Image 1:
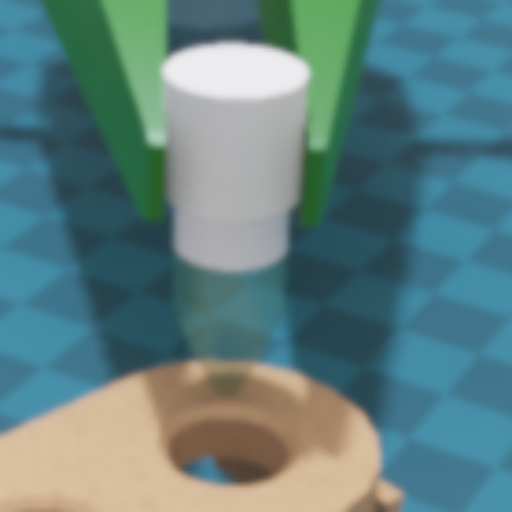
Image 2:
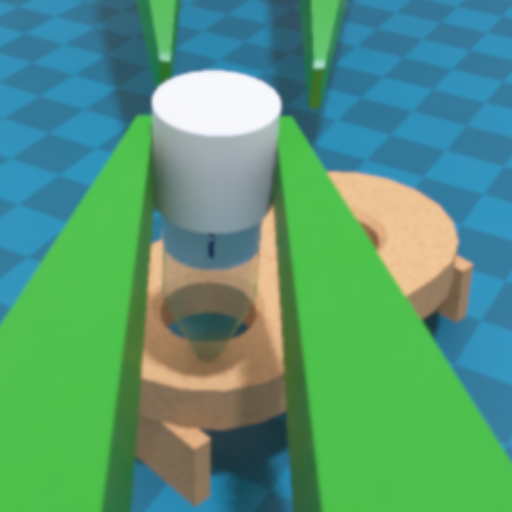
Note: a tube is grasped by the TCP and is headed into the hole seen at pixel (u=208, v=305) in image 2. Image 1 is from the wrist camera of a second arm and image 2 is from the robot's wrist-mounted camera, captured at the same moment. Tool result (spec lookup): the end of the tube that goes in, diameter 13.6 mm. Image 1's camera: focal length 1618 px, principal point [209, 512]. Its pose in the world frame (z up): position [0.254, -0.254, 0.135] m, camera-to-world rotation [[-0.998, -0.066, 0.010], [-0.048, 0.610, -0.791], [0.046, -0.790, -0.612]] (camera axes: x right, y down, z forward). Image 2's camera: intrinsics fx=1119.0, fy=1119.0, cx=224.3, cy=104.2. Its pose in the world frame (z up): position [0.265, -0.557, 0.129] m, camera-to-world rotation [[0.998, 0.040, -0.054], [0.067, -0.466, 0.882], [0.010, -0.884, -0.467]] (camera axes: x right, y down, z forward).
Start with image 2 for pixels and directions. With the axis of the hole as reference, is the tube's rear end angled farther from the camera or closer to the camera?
closer

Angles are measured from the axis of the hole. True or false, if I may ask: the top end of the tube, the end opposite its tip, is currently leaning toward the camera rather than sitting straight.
True

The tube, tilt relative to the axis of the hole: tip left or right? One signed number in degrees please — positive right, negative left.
-1

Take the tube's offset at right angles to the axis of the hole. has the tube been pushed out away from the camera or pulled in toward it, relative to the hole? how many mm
pulled in toward the camera, 12 mm

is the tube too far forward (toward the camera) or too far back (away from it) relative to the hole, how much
too far forward, 12 mm

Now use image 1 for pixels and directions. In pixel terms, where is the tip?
[226, 390]

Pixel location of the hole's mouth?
[228, 444]

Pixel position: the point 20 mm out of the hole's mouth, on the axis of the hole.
[237, 304]

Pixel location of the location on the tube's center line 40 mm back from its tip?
[235, 94]

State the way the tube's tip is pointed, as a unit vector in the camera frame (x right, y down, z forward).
[-0.02, 0.81, 0.58]

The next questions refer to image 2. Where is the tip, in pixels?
[207, 354]

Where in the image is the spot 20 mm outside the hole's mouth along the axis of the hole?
[208, 197]

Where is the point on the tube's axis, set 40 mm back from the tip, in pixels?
[215, 120]

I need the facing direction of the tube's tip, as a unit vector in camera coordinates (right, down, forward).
[-0.04, 0.87, 0.50]

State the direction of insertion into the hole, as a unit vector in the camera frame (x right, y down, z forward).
[-0.01, 0.88, 0.47]

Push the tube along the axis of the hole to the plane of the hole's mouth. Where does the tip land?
[207, 355]

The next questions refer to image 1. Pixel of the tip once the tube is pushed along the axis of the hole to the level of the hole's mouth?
[226, 391]

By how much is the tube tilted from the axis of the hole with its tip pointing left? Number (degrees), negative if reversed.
-2

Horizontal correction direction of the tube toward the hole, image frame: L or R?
R

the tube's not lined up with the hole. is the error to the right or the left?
to the left
